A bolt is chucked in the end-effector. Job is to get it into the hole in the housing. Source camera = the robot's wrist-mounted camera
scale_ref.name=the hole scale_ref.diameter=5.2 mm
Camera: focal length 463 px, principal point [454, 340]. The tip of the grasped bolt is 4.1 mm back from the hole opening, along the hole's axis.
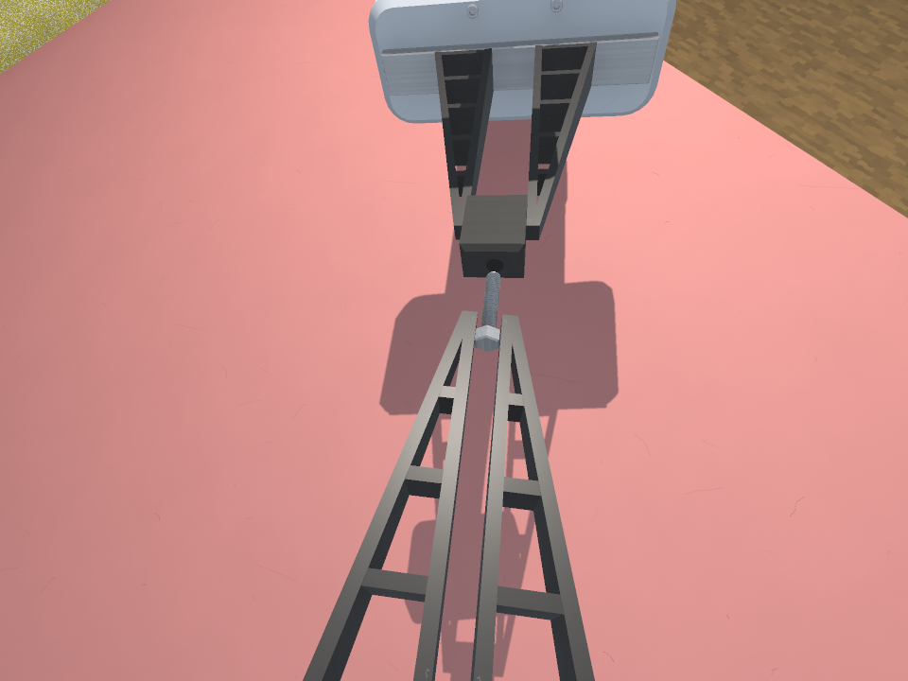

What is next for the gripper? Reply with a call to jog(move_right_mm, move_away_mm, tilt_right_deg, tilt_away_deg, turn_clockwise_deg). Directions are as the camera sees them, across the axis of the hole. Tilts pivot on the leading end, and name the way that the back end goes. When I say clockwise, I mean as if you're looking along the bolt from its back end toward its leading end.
jog(0.0, -0.1, 0, 0, 0)
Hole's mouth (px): [494, 265]
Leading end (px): [493, 276]
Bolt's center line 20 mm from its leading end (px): [487, 333]
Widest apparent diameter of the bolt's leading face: 14 px
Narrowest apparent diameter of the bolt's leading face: 10 px
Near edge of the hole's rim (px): [495, 259]
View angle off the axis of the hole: 46 degrees
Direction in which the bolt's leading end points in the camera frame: [0.12, -0.81, 0.57]
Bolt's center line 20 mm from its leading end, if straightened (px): [487, 333]
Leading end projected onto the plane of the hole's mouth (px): [494, 265]
